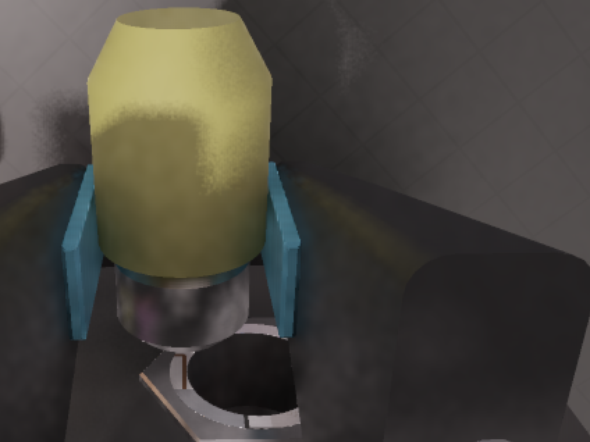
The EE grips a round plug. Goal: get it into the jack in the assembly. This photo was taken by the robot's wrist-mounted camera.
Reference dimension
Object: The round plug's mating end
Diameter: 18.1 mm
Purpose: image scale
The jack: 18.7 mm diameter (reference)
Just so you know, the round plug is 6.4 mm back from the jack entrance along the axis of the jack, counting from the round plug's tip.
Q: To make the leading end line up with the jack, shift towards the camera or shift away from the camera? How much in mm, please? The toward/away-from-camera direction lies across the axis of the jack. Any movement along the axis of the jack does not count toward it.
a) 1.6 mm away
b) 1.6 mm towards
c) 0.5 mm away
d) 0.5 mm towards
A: b

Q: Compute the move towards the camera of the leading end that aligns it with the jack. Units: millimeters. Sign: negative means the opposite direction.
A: 1.6

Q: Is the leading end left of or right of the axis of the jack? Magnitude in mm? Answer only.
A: 9.9 mm left

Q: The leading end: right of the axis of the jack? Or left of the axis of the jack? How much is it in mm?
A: 9.9 mm left

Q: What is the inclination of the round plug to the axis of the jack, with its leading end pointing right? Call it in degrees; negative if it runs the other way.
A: 0

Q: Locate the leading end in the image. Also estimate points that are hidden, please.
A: [183, 325]

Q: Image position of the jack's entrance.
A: [253, 371]

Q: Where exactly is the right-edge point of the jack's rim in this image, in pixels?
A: [320, 372]

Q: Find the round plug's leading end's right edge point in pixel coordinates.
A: [228, 326]

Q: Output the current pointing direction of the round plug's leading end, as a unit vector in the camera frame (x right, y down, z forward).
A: [0.02, 0.91, 0.41]

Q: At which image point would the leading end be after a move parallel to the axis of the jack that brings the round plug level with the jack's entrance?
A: [183, 362]
